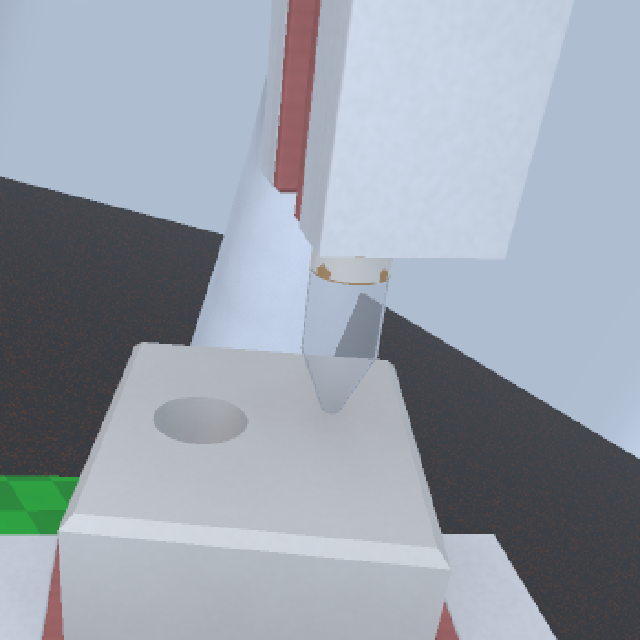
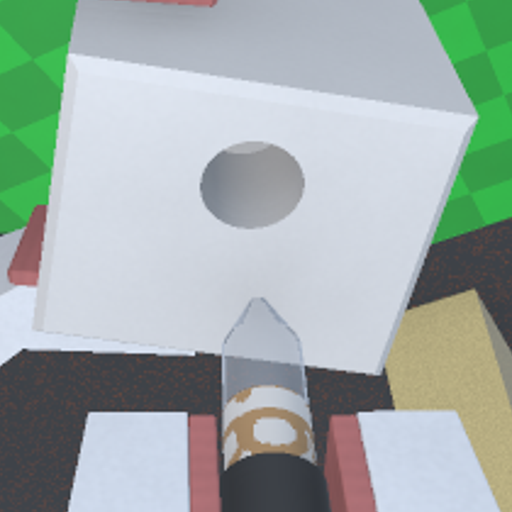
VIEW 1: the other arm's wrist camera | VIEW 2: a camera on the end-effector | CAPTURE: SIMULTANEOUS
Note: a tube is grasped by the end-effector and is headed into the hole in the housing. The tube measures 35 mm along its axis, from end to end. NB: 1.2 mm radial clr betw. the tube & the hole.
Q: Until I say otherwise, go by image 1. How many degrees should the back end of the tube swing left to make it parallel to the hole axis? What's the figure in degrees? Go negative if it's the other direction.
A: 0
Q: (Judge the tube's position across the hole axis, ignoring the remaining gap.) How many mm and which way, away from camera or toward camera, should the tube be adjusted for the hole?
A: 4.1 mm toward the camera.
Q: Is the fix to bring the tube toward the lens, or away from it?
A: Toward the lens, 4.1 mm.
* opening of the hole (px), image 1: (200, 419)
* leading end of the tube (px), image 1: (330, 409)
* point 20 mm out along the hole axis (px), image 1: (207, 247)
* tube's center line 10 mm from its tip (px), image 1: (341, 330)
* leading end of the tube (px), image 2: (258, 304)
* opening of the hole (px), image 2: (252, 186)
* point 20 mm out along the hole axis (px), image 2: (267, 312)
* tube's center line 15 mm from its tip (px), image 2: (265, 402)
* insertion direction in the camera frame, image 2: [0.00, -0.54, 0.84]
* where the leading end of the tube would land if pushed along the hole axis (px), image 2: (257, 301)
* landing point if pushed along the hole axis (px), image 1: (330, 413)
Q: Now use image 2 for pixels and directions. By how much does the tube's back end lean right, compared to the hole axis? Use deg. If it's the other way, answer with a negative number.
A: -1
